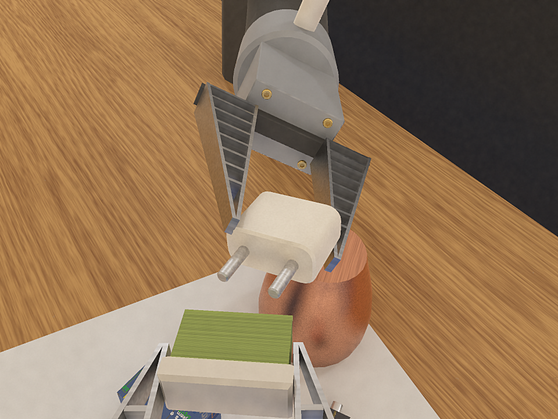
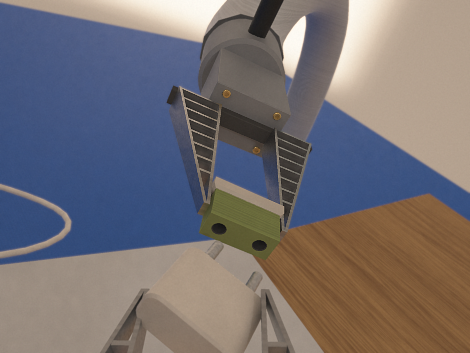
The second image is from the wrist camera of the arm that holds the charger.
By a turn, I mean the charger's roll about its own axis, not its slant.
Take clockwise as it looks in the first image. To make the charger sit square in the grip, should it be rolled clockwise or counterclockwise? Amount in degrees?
31° clockwise
